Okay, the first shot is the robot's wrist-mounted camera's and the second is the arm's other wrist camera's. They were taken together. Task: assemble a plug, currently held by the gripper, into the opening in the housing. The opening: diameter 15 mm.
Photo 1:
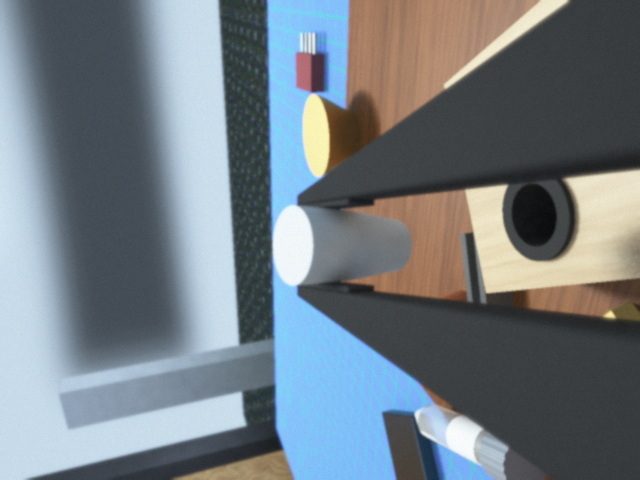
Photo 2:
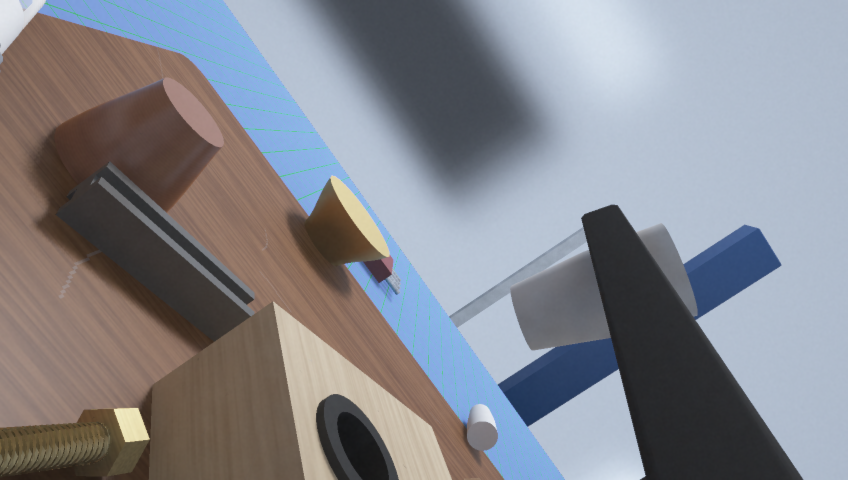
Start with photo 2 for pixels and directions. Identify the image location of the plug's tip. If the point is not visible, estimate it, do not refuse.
(522,317)
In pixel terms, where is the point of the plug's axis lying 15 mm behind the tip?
(609,290)
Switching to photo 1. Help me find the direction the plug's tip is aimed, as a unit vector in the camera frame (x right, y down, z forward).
[0.84, 0.00, 0.55]
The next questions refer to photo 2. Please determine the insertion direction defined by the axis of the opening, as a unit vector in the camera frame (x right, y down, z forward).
[-0.82, 0.56, 0.10]
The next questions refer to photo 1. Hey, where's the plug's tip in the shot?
(394,245)
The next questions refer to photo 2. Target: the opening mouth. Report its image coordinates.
(363,450)
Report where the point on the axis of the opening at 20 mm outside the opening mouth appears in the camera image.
(459,388)
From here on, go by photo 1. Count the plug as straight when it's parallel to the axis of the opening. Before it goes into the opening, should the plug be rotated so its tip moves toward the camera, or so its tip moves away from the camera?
It should be rotated so its tip moves toward the camera.
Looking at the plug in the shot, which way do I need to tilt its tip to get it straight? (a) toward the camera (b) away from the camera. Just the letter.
a
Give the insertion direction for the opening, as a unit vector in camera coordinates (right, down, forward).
[0.94, -0.13, 0.31]
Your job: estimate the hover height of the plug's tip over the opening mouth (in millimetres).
35.4
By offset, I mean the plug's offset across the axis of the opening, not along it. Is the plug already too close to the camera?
No
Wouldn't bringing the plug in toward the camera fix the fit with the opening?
Yes
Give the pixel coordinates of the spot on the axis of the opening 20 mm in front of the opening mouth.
(460,224)
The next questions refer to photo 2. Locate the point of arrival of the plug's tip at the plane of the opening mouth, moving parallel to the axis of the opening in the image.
(352,429)
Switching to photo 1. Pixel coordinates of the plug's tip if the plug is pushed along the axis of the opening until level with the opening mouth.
(525,226)
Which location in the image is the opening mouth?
(532,215)
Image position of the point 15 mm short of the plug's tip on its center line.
(338,245)
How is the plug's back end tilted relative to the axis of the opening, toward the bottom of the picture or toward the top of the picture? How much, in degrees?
6° up
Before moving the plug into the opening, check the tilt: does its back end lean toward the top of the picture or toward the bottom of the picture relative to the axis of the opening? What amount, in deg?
6° up
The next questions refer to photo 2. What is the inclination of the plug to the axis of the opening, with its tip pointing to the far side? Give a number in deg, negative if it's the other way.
6
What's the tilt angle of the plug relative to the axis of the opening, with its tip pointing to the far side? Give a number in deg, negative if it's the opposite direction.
6
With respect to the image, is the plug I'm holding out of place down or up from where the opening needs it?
up
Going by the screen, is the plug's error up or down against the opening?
The error is up on the screen.
